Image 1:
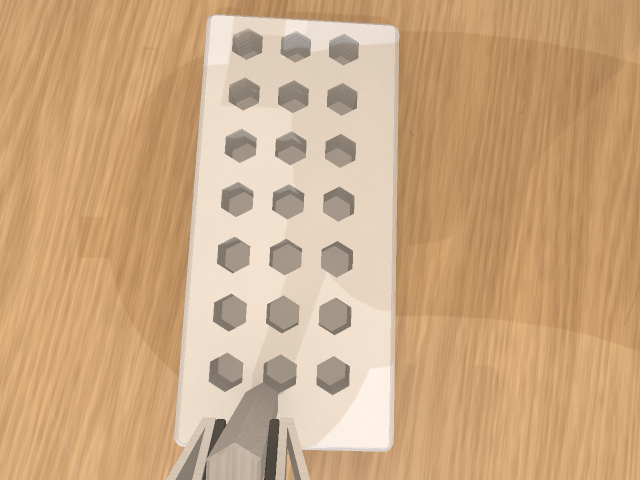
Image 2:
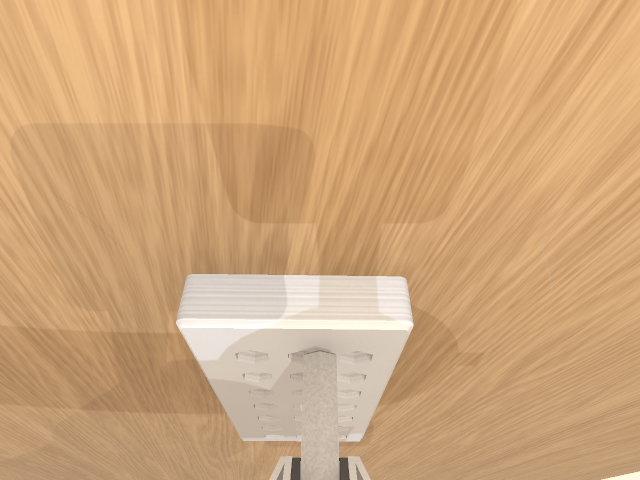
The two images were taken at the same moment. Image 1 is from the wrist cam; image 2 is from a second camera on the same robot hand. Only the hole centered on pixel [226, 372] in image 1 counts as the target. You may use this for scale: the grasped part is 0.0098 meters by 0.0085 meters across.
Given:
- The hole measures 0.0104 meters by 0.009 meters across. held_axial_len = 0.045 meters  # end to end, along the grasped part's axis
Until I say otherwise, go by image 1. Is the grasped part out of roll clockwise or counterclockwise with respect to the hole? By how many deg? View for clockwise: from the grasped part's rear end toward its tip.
Counterclockwise, 1.3 deg
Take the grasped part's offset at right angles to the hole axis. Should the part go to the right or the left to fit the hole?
It should go to the left.
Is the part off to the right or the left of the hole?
It's off to the right.
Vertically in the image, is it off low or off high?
Low
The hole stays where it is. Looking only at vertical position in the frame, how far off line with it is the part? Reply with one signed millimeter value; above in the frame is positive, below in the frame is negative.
-7.1 mm
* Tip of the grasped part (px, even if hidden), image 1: [261, 401]
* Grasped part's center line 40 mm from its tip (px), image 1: [237, 464]
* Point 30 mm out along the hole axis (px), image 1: [197, 401]
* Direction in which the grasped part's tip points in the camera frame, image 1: [-0.04, 0.13, 0.99]
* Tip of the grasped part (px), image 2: [320, 356]
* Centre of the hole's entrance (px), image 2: [356, 358]
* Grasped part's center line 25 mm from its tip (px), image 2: [320, 463]
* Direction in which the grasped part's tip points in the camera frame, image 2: [0.00, -0.79, 0.61]
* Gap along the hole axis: 2.3 mm
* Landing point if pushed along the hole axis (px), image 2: [320, 348]
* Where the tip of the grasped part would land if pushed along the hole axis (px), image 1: [262, 399]
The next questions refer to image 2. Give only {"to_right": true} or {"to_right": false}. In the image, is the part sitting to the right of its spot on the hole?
{"to_right": false}
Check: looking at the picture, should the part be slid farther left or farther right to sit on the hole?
Farther right
